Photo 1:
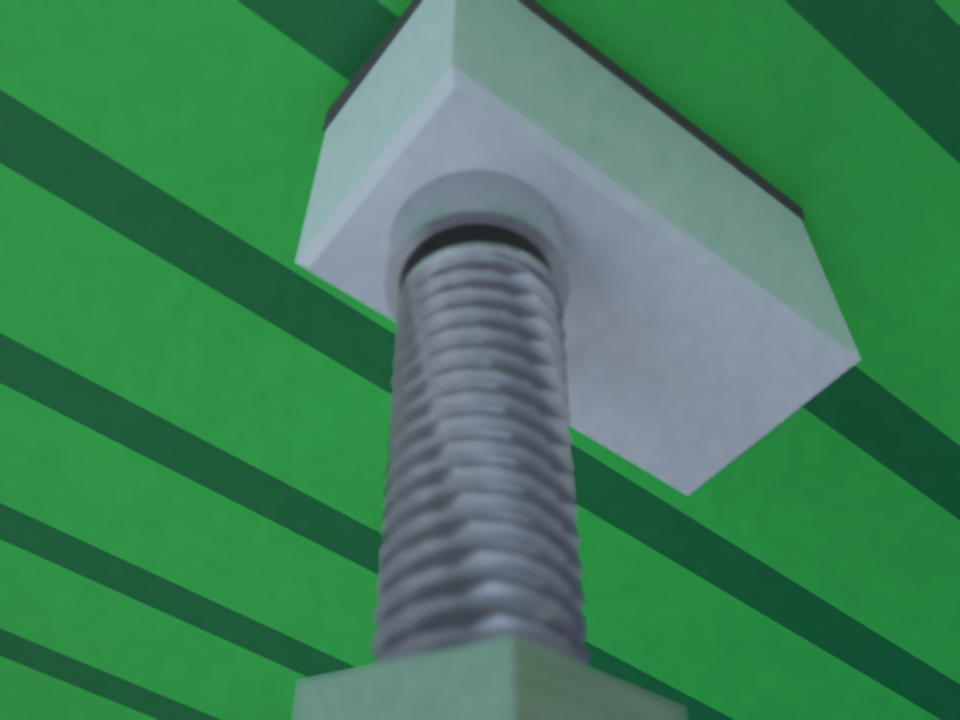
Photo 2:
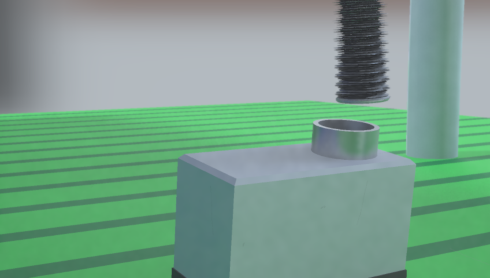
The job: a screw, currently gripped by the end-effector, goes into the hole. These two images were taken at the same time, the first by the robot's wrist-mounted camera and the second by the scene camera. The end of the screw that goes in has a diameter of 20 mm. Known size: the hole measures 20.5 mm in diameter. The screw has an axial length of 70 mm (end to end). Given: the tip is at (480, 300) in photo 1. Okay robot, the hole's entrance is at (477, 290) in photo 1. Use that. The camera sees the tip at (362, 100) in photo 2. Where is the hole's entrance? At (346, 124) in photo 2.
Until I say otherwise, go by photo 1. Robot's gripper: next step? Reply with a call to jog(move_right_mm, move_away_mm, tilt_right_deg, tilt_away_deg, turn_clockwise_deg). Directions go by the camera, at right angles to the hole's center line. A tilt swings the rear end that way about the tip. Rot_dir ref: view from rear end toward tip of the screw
jog(-0.4, 5.3, 0, -7, 0)
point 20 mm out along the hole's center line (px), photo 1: (476, 390)
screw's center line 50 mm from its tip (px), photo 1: (479, 681)
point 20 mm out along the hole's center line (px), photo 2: (350, 70)
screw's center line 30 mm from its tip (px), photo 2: (360, 15)
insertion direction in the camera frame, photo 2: [-0.06, 0.98, 0.20]
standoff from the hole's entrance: 9.6 mm
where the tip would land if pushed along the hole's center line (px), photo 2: (360, 126)
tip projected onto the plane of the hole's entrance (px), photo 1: (480, 256)
